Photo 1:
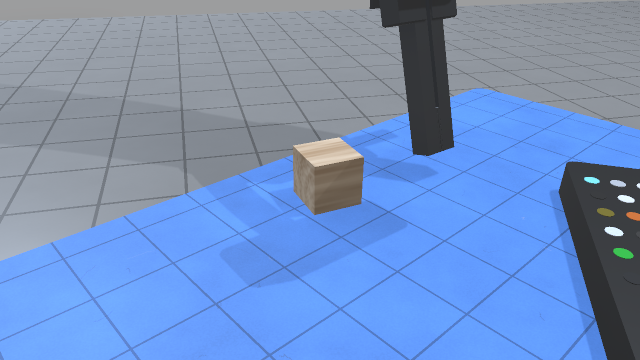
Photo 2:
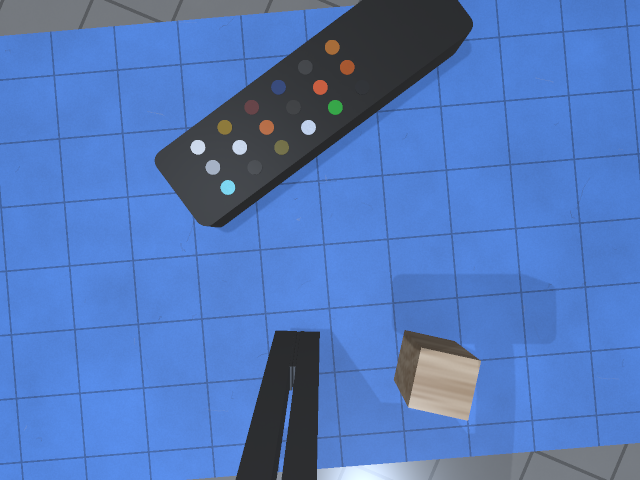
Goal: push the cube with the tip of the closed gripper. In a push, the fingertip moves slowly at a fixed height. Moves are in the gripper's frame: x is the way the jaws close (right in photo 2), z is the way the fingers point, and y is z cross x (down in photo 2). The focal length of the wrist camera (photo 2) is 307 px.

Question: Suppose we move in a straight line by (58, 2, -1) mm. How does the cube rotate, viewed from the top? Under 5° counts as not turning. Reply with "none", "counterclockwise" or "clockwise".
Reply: clockwise

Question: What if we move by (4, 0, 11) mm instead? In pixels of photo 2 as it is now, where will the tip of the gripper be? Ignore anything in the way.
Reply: (307, 329)

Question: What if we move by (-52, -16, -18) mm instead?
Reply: (167, 330)
